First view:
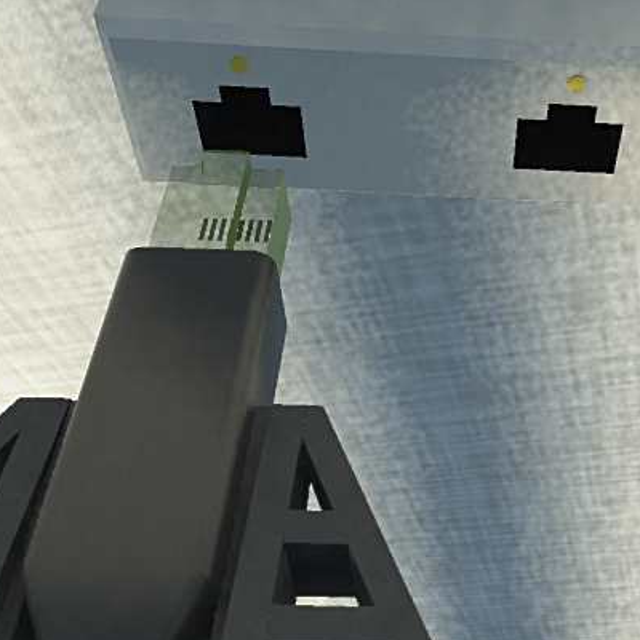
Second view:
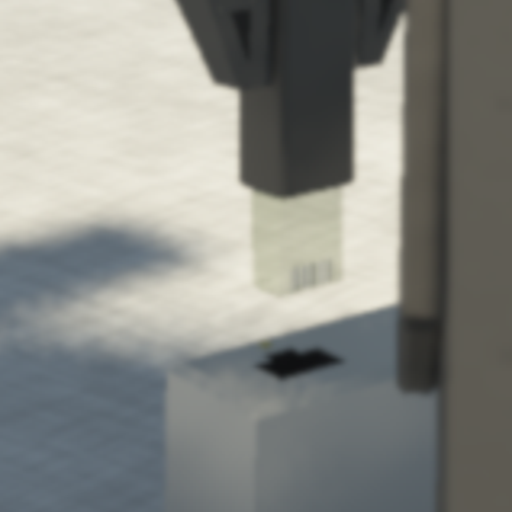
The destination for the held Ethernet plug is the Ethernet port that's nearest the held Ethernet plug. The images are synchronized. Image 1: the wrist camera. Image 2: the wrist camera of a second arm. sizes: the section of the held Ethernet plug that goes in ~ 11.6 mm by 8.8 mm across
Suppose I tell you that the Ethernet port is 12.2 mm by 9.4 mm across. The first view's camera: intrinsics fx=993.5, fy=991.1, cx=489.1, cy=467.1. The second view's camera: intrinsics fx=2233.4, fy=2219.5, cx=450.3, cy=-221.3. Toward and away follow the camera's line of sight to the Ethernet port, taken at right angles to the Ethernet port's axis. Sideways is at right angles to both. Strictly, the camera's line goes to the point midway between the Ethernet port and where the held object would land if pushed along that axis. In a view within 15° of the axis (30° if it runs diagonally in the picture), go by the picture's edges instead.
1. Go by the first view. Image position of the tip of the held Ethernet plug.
[234, 192]
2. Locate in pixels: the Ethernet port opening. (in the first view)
[250, 130]
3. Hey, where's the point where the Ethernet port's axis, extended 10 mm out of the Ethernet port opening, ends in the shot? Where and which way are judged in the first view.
[237, 188]
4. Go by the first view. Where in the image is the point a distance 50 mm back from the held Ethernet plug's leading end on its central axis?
[132, 602]
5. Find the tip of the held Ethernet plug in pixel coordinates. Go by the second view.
[297, 284]
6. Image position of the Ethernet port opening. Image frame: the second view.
[300, 363]
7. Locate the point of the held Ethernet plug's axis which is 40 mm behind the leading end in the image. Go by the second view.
[296, 16]
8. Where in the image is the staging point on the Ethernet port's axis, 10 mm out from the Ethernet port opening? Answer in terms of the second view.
[301, 298]
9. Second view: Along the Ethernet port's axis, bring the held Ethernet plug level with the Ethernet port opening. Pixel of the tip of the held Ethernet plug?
[295, 361]
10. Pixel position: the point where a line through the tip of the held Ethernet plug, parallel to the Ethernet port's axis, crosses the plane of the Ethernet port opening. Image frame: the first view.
[249, 122]
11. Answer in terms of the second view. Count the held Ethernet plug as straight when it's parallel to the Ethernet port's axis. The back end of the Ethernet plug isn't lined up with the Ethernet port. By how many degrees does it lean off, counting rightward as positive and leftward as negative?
-1.6°
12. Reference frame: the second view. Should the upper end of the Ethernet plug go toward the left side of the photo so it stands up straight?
No
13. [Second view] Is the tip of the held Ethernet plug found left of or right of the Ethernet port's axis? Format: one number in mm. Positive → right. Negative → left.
-0.6
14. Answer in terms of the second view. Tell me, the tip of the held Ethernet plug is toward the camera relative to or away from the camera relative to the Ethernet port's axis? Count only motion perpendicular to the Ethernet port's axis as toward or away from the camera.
Away
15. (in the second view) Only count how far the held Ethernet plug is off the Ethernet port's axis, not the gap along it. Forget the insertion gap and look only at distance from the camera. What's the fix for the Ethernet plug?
Move it toward the camera.
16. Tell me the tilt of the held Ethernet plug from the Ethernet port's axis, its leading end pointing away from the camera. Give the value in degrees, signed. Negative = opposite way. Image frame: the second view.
-2.4
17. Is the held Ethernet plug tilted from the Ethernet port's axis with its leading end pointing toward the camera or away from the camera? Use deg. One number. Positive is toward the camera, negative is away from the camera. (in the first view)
-2.8
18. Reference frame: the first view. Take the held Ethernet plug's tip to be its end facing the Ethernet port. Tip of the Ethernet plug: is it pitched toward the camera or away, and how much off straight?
Away, 2.8°
